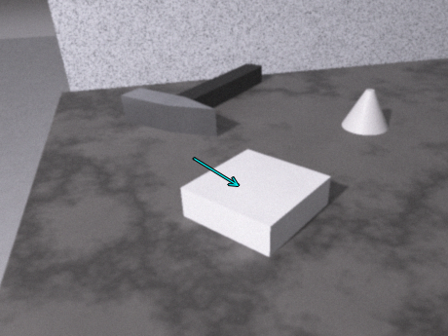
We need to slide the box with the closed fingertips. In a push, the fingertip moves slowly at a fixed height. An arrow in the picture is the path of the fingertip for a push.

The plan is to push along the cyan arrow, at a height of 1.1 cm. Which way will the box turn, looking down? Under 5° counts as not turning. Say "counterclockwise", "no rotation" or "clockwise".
no rotation
